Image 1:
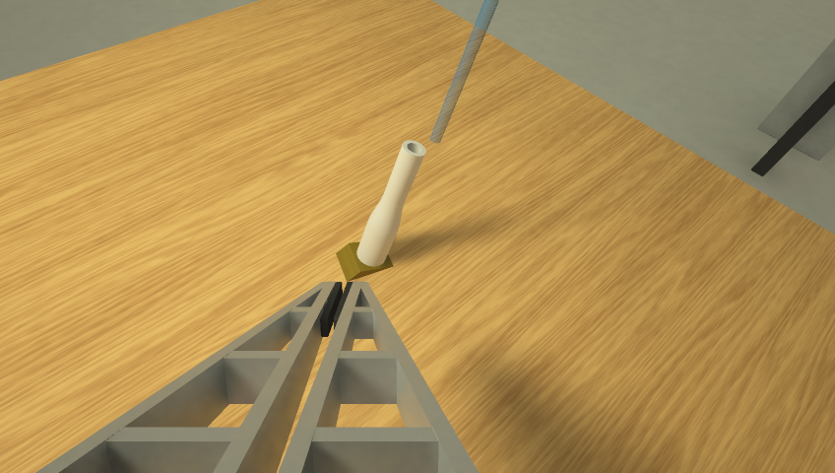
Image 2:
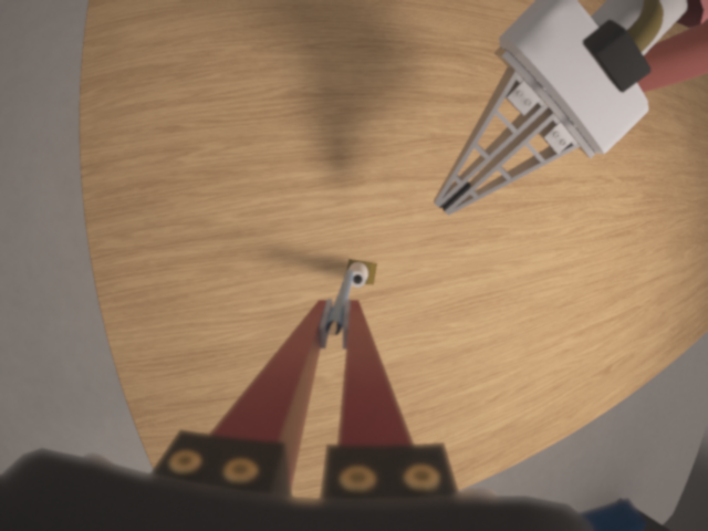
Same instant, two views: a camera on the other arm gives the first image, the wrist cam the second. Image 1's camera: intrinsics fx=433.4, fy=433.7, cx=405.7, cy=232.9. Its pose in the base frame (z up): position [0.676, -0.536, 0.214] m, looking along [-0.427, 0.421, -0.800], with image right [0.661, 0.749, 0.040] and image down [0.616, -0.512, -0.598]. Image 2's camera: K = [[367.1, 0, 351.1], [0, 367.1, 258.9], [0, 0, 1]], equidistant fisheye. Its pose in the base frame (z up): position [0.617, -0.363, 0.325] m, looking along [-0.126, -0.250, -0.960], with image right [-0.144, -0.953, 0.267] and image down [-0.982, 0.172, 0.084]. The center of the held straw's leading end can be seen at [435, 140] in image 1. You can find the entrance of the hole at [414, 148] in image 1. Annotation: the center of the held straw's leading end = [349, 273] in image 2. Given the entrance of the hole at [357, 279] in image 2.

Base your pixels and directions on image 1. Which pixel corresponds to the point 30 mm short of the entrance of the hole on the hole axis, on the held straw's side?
[437, 90]

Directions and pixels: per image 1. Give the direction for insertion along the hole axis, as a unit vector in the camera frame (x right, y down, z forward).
[-0.31, 0.66, 0.69]

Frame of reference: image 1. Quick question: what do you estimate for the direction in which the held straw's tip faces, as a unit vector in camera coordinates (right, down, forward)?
[-0.29, 0.69, 0.67]

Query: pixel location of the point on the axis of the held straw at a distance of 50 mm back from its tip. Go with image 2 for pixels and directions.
[346, 283]

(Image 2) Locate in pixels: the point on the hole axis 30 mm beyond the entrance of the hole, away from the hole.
[357, 283]

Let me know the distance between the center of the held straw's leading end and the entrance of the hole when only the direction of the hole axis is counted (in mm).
8 mm

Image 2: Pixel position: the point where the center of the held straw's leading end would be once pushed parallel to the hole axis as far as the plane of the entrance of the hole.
[350, 272]

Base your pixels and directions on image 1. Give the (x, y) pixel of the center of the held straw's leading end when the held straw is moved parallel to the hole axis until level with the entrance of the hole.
[429, 153]

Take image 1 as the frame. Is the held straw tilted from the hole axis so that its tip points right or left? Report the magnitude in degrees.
right, 1°

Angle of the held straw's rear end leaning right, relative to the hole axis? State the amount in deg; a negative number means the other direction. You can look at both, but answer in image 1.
-1

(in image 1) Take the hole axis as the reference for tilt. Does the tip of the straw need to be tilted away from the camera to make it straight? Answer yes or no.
yes

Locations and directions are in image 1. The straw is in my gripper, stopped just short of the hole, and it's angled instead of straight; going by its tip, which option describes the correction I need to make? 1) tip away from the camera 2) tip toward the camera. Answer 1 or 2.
1

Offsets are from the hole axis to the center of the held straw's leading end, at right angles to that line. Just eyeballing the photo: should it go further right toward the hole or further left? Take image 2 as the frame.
It should go further right.
